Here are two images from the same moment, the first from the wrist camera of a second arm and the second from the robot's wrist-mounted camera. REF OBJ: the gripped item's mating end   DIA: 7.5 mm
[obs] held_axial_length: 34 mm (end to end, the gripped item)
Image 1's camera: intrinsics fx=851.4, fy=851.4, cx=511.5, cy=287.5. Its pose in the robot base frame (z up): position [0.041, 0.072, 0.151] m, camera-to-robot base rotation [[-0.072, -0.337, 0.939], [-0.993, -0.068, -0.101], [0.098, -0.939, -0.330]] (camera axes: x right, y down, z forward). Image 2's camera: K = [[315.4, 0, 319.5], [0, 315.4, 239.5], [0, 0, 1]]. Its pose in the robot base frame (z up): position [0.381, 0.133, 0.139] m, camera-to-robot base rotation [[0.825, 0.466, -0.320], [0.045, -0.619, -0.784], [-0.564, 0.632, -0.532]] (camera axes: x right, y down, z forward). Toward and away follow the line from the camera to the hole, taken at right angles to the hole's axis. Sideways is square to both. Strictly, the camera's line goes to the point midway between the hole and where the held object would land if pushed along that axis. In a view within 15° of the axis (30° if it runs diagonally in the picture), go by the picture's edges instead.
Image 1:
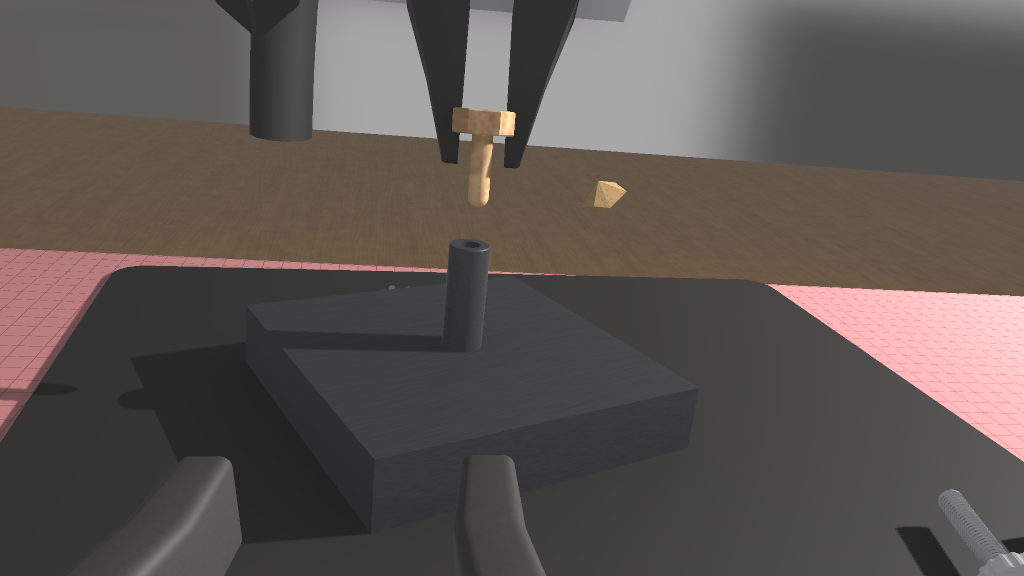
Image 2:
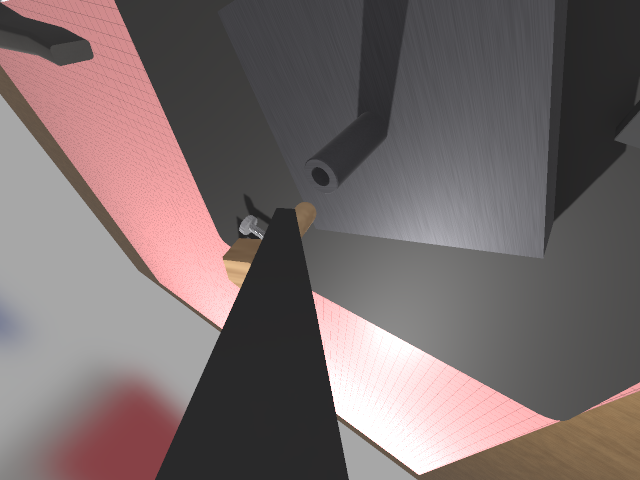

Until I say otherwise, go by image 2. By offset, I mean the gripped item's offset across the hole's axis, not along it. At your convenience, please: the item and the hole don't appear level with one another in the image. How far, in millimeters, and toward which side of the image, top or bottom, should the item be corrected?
Toward the top, 5 mm
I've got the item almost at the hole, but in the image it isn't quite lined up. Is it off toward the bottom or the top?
bottom
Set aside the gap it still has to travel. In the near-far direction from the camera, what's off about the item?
It's too near the camera.
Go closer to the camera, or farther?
Farther.
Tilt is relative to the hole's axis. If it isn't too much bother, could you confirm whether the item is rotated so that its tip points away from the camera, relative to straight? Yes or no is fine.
Yes
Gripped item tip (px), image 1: (477, 207)
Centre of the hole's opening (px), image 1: (470, 244)
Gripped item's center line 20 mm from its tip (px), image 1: (481, 150)
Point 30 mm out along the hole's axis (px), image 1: (477, 161)
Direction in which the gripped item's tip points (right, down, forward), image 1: [-0.08, 0.98, 0.20]
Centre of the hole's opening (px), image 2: (320, 176)
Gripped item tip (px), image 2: (310, 206)
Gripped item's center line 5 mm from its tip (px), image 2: (303, 215)
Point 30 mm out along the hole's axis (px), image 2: (266, 227)
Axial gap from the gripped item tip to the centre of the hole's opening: 13 mm
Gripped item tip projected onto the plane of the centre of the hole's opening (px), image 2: (330, 185)
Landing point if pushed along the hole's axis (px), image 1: (474, 241)
